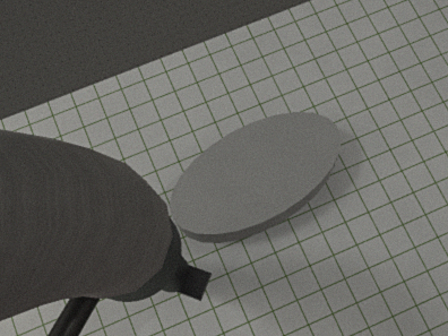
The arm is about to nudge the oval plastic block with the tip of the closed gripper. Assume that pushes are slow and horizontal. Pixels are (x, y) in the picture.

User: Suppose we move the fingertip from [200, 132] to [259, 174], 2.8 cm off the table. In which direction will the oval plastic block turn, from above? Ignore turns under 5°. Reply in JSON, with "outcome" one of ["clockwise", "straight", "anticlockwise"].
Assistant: {"outcome": "straight"}

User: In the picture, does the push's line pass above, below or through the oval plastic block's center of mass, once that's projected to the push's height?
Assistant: Through it
